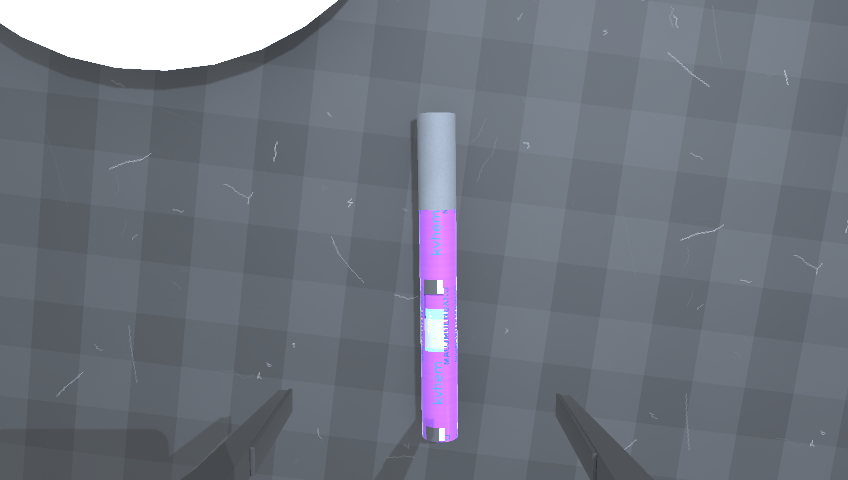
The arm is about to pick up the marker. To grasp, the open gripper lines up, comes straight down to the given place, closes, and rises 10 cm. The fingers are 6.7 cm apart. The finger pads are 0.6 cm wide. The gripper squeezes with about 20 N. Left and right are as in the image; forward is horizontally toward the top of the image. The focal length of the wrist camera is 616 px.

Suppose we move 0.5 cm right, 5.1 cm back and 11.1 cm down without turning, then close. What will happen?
It's held firmly, and lifts cleanly.

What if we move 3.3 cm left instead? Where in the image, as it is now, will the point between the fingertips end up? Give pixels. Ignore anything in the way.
[296, 401]

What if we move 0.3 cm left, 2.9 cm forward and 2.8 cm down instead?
[413, 272]

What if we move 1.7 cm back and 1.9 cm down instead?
[424, 435]

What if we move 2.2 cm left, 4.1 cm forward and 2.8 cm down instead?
[349, 232]
